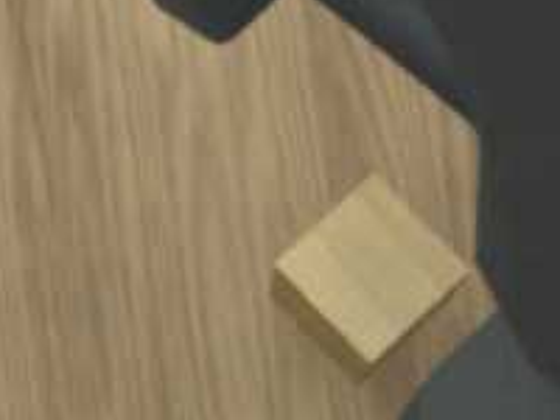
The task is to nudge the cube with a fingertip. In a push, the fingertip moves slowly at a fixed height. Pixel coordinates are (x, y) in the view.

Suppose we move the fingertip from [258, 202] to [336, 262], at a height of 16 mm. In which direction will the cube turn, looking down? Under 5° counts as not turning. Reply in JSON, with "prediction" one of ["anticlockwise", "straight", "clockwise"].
{"prediction": "straight"}
